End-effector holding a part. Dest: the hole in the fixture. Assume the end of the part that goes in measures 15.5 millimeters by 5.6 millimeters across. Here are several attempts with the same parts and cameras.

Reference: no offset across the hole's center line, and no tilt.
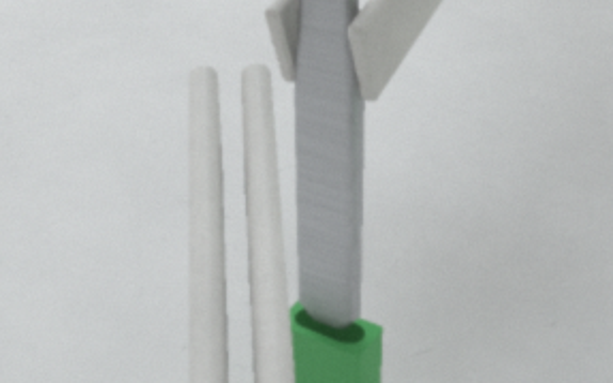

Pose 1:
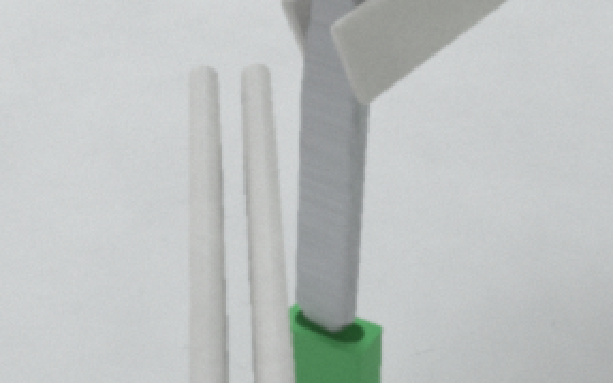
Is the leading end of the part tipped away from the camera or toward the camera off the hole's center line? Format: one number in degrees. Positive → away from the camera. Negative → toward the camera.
-1

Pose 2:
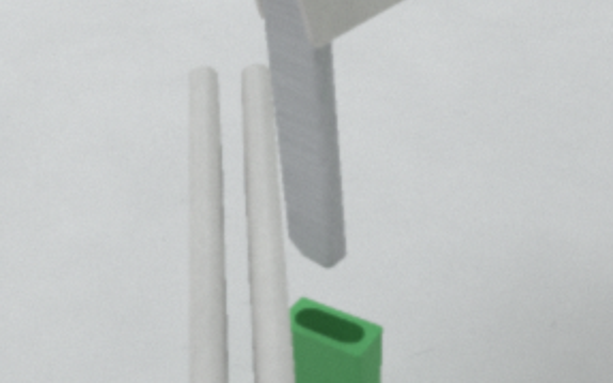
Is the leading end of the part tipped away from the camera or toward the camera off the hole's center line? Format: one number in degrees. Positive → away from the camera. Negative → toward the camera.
5

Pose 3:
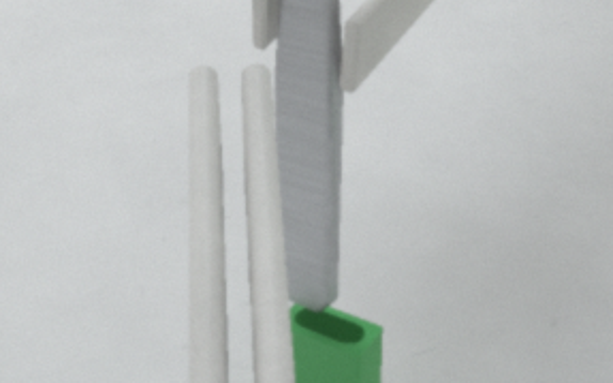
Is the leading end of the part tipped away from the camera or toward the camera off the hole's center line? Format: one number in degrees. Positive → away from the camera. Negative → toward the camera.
-1

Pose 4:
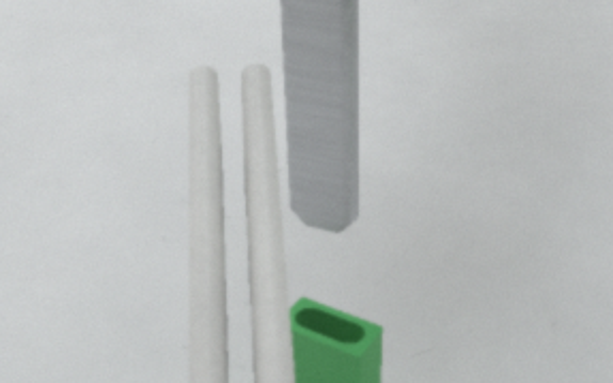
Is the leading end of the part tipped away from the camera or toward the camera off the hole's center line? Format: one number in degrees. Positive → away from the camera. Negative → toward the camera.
4

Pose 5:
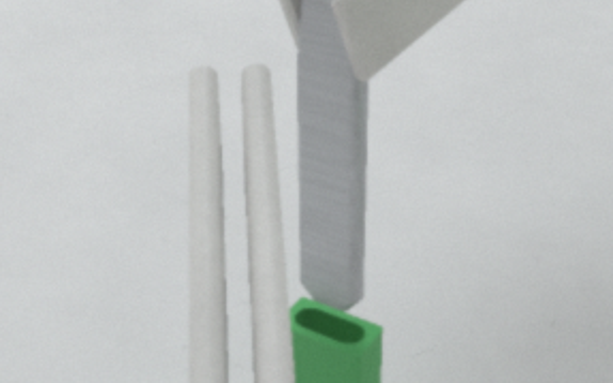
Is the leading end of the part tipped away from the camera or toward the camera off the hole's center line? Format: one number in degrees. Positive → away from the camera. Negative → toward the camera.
0

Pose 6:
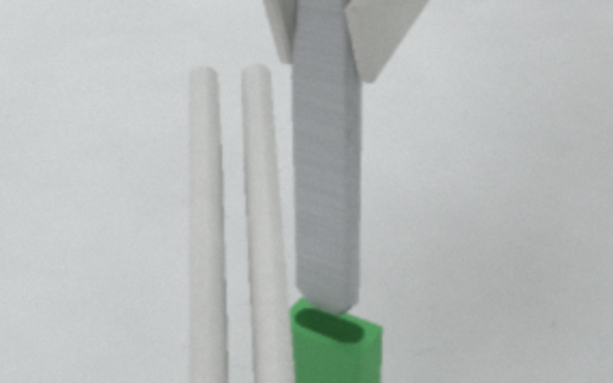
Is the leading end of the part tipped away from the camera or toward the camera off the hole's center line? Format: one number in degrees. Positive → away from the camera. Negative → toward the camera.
0

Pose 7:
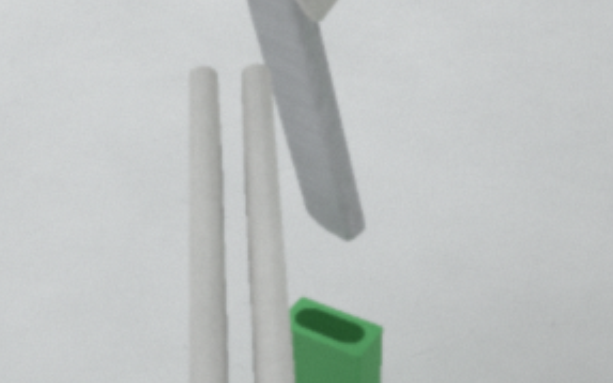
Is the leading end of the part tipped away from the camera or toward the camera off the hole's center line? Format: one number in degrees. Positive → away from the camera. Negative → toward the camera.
13
